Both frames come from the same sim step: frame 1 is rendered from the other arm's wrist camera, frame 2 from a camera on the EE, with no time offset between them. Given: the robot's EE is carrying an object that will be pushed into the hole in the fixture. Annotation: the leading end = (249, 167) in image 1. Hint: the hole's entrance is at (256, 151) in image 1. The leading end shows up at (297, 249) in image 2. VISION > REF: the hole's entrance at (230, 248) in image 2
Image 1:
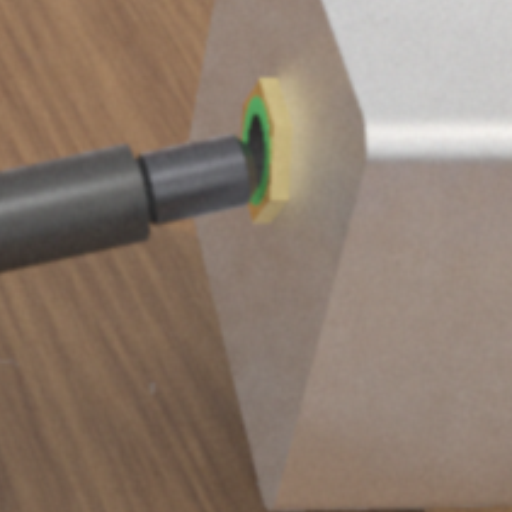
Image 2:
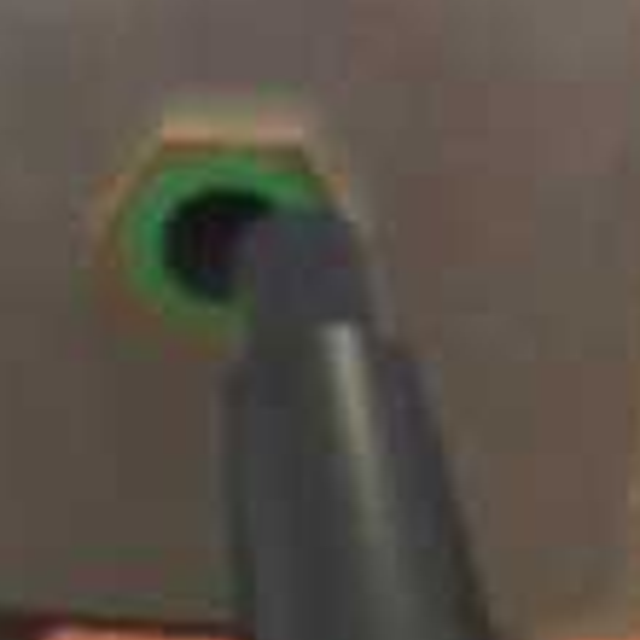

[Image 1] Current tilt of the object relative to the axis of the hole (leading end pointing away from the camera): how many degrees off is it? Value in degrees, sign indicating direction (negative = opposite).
-1

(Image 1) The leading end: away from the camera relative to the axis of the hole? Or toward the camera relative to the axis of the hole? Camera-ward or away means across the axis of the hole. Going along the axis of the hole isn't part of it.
Toward

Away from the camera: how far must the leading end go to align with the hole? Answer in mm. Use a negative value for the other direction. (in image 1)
+4.0

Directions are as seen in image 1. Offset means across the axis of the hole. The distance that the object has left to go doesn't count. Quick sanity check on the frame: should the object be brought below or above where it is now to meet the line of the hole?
Above

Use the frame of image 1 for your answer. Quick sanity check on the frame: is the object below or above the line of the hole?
Below

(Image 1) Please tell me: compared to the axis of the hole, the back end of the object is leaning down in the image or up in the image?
Down

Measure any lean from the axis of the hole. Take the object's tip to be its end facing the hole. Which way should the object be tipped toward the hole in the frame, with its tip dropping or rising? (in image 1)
dropping
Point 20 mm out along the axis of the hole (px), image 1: (94, 152)
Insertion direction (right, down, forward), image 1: [1.00, -0.01, 0.06]
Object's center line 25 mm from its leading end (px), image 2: (348, 555)
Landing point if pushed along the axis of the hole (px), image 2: (298, 235)
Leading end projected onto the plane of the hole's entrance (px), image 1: (264, 167)

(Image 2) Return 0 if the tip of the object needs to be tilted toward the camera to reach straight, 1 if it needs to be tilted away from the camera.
1

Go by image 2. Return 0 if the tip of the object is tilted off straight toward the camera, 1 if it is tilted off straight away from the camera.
0
